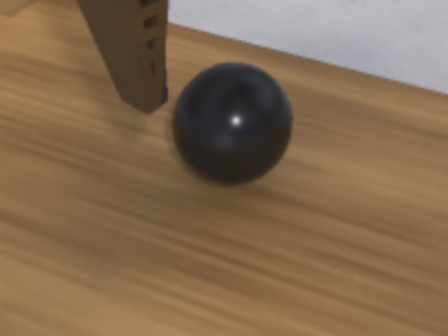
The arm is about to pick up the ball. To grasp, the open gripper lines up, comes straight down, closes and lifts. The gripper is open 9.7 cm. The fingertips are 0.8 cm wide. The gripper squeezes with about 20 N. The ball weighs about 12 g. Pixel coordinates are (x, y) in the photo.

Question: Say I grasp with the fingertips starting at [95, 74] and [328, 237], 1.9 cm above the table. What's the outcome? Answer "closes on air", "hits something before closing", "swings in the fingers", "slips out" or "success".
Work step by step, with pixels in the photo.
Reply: Way in: clear.
The fingers overlap it by 1.1 cm from their tips.
They meet a corner or a slope.
That's too steep for friction to hold.
Answer: slips out
